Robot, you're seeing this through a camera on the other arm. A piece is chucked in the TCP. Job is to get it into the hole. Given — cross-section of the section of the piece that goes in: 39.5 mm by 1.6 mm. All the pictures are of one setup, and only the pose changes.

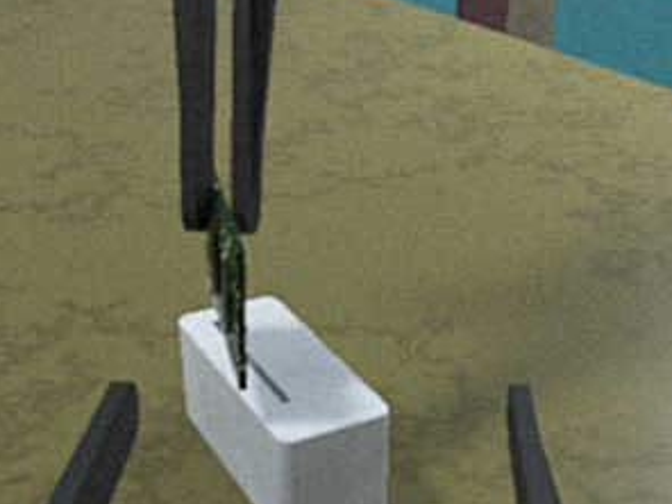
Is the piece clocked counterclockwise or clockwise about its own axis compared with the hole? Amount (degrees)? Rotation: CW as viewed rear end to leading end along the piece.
clockwise, 12.9°

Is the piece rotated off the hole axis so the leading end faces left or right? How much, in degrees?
left, 1.9°

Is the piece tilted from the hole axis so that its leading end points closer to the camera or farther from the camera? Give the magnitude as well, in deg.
farther, 5.7°

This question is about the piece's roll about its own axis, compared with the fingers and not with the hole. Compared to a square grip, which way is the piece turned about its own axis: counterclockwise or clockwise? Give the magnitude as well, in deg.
counterclockwise, 26.3°

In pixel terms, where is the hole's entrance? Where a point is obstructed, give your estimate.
x=248, y=359

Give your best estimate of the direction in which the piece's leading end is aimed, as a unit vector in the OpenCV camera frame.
[-0.08, 0.81, 0.58]

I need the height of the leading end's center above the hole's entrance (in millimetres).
10.1 mm

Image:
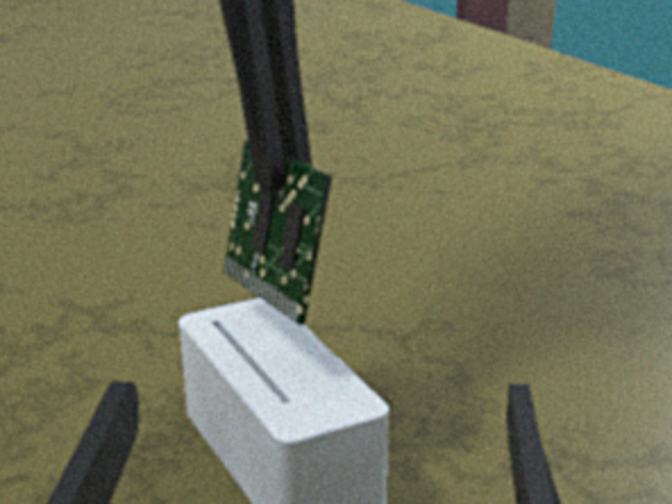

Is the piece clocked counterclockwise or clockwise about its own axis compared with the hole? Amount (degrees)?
0.0°

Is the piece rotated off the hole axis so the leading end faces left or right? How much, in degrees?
left, 12.1°

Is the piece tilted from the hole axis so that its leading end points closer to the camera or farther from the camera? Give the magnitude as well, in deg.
closer, 12.7°

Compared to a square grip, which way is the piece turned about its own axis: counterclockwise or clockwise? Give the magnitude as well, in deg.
counterclockwise, 1.0°

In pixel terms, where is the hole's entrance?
x=248, y=359

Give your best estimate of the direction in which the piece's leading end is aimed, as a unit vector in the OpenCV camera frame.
[-0.21, 0.94, 0.27]

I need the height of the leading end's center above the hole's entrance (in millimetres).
11.5 mm
